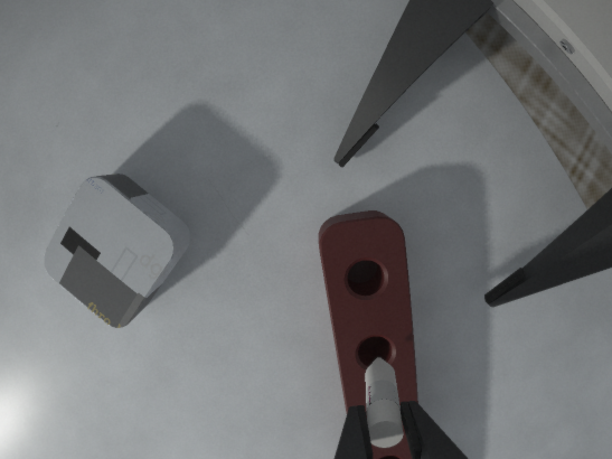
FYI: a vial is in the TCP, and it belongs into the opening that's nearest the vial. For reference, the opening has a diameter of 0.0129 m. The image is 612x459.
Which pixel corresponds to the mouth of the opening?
(375, 353)
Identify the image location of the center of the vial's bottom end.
(378, 360)
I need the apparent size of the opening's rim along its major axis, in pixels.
35 px
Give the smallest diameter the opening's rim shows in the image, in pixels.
31 px
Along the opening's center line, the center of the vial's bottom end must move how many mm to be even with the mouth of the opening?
6 mm
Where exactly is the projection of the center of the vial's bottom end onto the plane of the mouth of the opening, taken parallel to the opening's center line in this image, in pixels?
(376, 353)
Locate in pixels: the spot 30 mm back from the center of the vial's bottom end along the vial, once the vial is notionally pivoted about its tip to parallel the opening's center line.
(394, 406)
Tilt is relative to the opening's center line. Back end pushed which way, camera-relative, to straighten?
Toward the camera.
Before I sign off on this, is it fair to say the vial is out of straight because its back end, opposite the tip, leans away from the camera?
Yes
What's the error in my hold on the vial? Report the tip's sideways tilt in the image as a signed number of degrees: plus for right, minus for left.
7°
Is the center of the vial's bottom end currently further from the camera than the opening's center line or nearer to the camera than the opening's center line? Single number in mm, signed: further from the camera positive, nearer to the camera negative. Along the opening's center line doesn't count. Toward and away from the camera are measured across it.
0
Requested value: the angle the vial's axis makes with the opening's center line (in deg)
8°
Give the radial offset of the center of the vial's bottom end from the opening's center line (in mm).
0 mm
